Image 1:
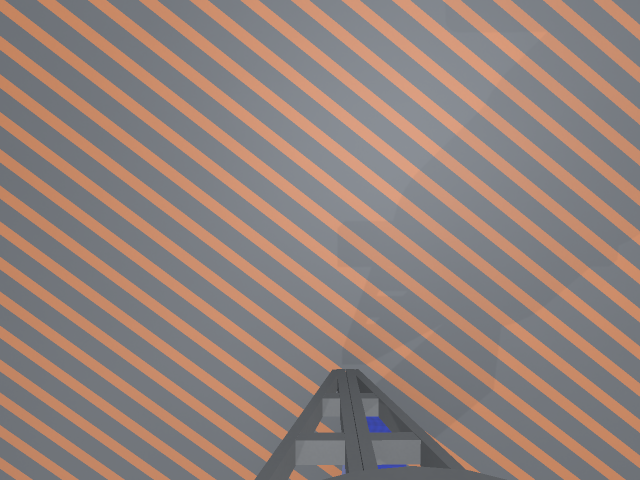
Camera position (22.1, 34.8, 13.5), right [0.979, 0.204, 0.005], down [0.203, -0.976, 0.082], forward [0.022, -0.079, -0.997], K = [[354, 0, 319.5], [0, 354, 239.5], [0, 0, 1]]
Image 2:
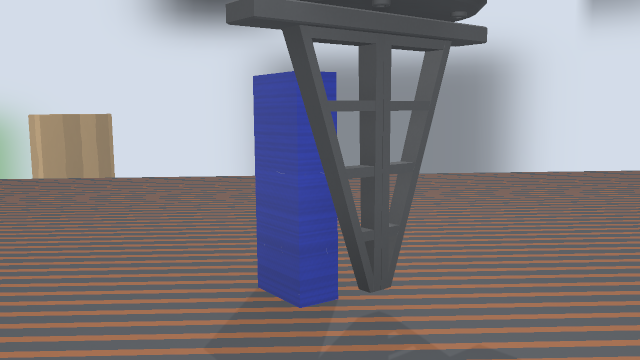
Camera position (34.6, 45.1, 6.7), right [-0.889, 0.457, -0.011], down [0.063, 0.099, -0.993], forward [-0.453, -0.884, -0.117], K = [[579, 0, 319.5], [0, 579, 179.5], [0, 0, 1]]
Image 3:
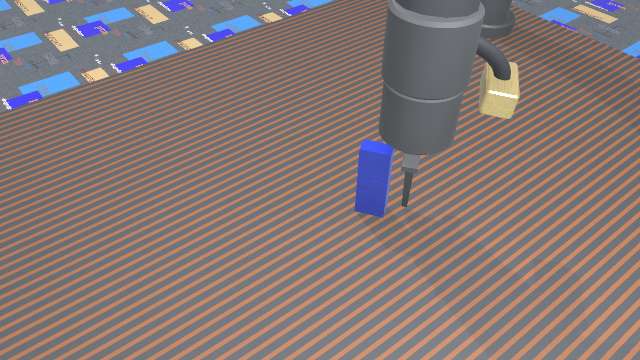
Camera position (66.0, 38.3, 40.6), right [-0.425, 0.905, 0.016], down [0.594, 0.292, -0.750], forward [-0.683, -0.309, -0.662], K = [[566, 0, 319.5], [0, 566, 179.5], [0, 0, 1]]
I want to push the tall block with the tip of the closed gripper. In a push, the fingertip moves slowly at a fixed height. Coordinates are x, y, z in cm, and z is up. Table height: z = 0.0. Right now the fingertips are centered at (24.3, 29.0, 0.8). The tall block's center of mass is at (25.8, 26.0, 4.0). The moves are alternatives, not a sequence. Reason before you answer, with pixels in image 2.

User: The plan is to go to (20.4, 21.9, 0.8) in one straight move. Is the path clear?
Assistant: Path of the gripper's tip: (374, 288) to (363, 236)
Height above the table: 0.8 cm to 0.8 cm
After 1.8 cm, a finger hits the tall block at (336, 72).
Answer: No.

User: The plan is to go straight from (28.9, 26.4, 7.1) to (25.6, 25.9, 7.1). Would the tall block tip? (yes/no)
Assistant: Center of mass: (294, 185)
Path: (212, 102) to (299, 102)
The push is 7.1 cm up, and the edge of the base is 0.8 cm past the center of mass.
Tipping takes table friction over about 0.1, and most tables have more.
Answer: yes
